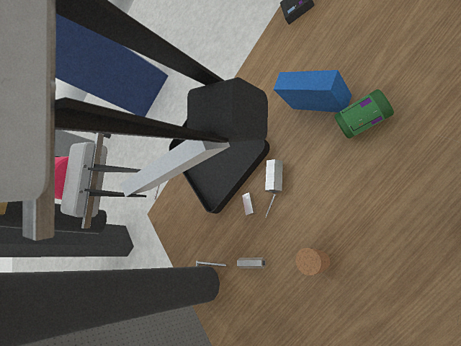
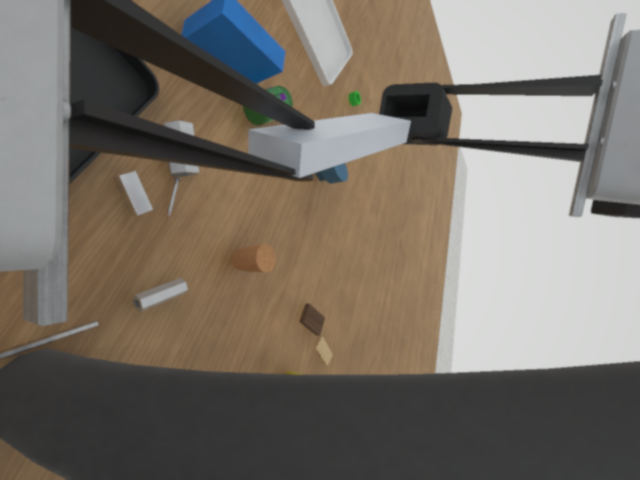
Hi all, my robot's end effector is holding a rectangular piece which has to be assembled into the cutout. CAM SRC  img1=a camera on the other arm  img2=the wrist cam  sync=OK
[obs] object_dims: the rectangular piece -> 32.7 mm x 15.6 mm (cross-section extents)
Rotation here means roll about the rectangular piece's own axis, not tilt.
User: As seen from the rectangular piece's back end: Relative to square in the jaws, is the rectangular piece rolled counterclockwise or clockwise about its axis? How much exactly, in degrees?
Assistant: clockwise, 19 degrees

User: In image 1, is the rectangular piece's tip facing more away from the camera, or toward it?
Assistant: toward
